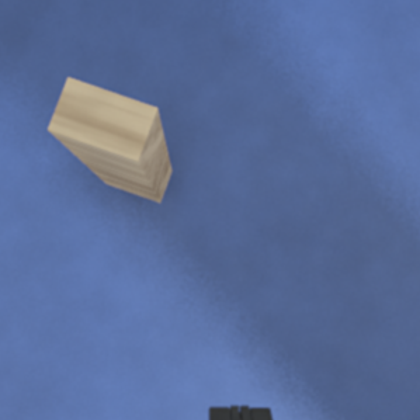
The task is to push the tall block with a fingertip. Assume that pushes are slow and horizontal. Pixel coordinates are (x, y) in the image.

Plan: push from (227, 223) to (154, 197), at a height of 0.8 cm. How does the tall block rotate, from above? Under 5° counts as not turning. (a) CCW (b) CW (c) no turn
b
